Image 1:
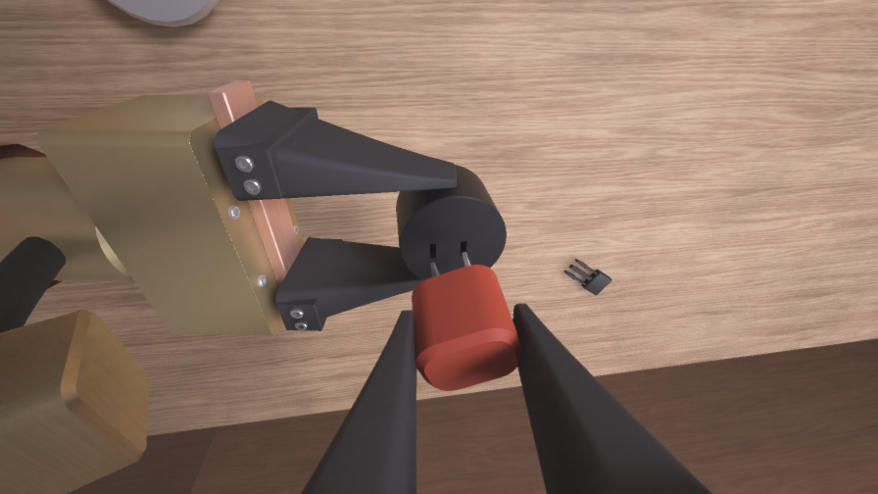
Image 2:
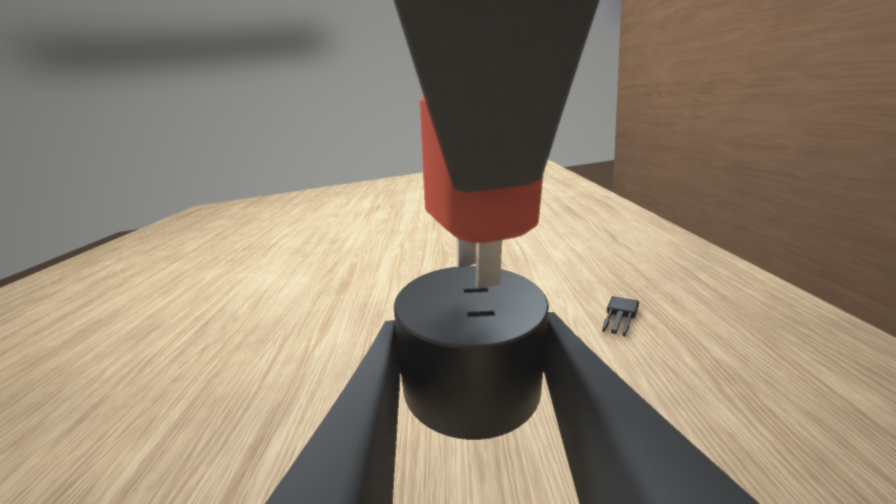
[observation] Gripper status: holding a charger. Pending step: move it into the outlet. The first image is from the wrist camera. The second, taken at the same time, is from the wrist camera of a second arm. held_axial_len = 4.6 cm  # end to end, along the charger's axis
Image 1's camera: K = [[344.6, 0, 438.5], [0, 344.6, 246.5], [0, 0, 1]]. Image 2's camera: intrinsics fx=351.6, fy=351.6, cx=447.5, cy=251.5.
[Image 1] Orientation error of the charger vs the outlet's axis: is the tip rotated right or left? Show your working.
Tip at [450, 262]
30 mm back along its center line: [462, 323]
If it were straight, that would be at [466, 321]
The difference has a component of 3.7 px left
At about 3.14 px/mm, that's 3.7 / 3.14 = 1.2 mm
Its rear end leans asin(1.2 / 30) = 2° that way, so its tip points right
Final answer: right

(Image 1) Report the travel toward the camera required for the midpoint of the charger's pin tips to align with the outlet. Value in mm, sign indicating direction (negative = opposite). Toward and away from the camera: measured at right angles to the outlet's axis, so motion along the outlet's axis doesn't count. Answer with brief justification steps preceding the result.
Image 1: tip at [450, 262], outlet at [448, 250]
Image 2: tip at [477, 275], outlet at [478, 301]
Let g be the gap along the axis, d the offset away from image 1's camera, and s the offset to the right in image 1
s ≈ -0.5 mm
In image 1 it looks 5.0 mm out along the axis: 0.62 g + 0.79 d = 5.0
In image 2 it looks -0.3 mm across the axis (right is positive): 0.94 d - 0.33 s = -0.3
Solving: g = 8.7 mm, d = -0.5 mm
Final answer: -0.5

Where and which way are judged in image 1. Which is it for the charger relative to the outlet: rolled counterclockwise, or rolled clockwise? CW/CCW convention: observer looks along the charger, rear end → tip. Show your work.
Across its tip, its midline runs from [433, 268] to [467, 256]
Matched to the outlet, that would run from [432, 264] to [468, 261]
So it's rolled about 19° counterclockwise
Final answer: counterclockwise

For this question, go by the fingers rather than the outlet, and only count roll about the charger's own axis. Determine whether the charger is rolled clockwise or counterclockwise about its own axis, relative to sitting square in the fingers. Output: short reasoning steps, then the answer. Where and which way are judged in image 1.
Across its tip, its midline runs from [433, 268] to [467, 256]
Square in the fingers, that would run from [432, 264] to [468, 260]
So it's rolled about 17° counterclockwise
Final answer: counterclockwise

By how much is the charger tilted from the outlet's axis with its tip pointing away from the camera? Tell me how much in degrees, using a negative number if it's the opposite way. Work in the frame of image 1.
-1

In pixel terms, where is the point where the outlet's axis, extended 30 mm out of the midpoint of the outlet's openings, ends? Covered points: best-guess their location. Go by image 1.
[462, 302]

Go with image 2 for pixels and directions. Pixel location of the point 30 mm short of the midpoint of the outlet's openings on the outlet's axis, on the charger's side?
[477, 197]

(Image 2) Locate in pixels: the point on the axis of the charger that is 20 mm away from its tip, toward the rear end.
[478, 204]

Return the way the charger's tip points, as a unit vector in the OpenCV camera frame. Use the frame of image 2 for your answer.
[0.02, 0.90, 0.43]

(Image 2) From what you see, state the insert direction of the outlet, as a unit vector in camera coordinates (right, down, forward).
[0.04, 0.92, 0.39]

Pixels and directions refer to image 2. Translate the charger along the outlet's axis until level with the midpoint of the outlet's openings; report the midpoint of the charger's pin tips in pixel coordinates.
[477, 302]

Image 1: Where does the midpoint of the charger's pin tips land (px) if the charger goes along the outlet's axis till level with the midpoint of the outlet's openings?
[446, 249]

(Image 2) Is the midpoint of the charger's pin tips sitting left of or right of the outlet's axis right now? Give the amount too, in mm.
left, 0.3 mm
